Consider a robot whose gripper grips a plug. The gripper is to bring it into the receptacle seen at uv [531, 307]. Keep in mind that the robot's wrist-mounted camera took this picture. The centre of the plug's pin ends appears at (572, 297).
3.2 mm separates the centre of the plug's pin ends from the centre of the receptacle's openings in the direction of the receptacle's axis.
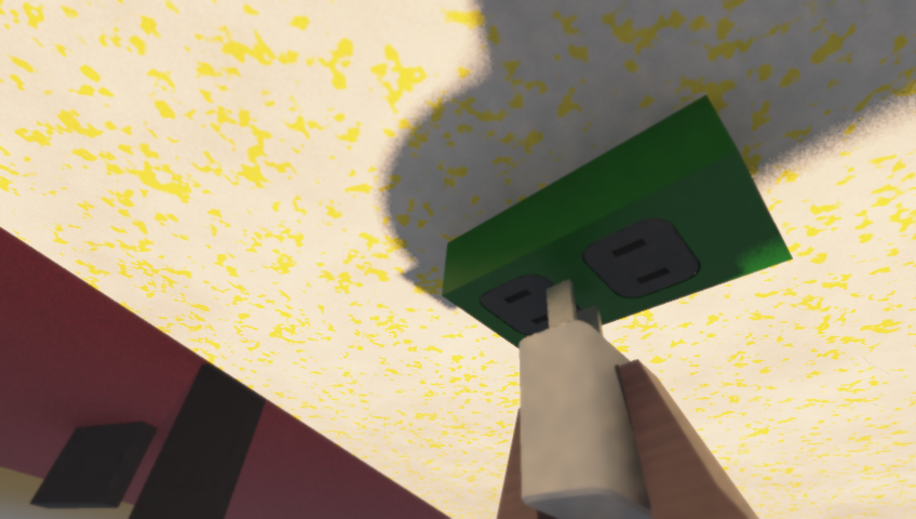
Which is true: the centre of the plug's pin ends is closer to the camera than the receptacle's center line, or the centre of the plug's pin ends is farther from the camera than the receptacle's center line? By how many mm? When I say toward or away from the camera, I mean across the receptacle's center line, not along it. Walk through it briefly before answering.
Leading end at (572, 297), receptacle at (531, 307)
Gap along the axis ≈ 3.2 mm
Pushed straight in, it lands at (571, 287)
Its miss has a component of 17.6 px closer to the camera
Scale that way ≈ 2.22 px/mm
Offset = 17.6 / 2.22 = 7.9 mm
Final answer: Closer, 7.9 mm
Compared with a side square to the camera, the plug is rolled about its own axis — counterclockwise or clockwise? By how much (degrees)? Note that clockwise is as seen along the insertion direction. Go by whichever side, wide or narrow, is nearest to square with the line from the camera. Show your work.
Across its leading end, its midline runs from (562, 301) to (584, 292)
Square to the camera, that would run from (560, 298) to (585, 296)
So it's rolled about 27° counterclockwise
Final answer: Counterclockwise, 27 degrees
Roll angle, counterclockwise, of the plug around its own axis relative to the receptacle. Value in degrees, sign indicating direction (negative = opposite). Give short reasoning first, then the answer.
Across its leading end, its midline runs from (562, 301) to (584, 292)
Matched to the receptacle, that would run from (562, 301) to (584, 292)
So it's rolled about 0°
Final answer: 0
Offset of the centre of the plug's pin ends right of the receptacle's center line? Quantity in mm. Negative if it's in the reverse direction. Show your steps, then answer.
Leading end at (572, 297), receptacle at (531, 307)
Gap along the axis ≈ 3.2 mm
Pushed straight in, it lands at (571, 287)
Its miss has a component of 41.9 px right
Scale that way ≈ 3.87 px/mm
Offset = 41.9 / 3.87 = 10.8 mm
Final answer: 10.8
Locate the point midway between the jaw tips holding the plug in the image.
(584, 390)
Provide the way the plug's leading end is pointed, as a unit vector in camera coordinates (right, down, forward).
[0.07, -0.75, 0.66]
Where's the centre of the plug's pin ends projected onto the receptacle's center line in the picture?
(531, 317)
